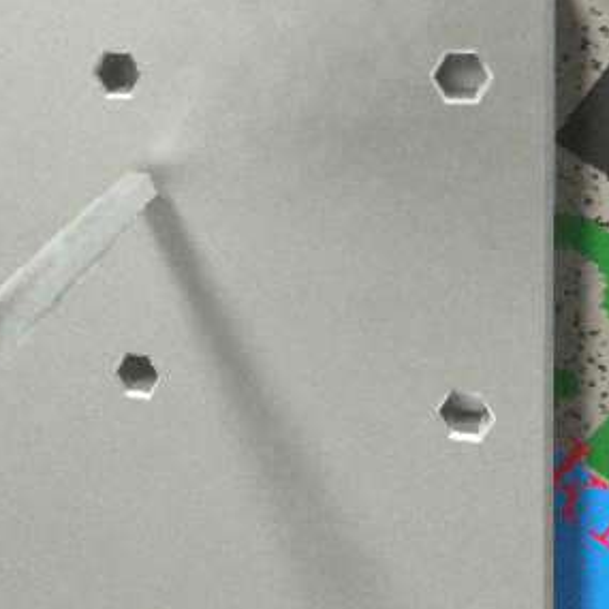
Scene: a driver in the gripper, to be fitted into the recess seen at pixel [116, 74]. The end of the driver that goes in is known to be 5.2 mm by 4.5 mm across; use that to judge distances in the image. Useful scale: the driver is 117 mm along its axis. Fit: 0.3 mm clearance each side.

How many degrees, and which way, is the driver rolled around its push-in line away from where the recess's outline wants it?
9° clockwise.

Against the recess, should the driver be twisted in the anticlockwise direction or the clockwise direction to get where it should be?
anticlockwise

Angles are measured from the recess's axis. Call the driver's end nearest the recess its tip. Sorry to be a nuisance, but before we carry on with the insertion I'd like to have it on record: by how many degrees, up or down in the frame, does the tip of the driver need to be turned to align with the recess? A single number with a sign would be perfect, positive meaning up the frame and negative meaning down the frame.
-3°

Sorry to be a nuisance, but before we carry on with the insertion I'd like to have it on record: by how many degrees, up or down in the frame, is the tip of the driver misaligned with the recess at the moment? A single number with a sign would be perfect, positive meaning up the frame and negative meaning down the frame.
+3°

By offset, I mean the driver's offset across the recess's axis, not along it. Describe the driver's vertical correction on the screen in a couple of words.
Move it up

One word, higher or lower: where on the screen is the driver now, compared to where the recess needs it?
lower

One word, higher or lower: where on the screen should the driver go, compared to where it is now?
higher

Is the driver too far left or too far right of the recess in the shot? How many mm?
Right, 3.9 mm
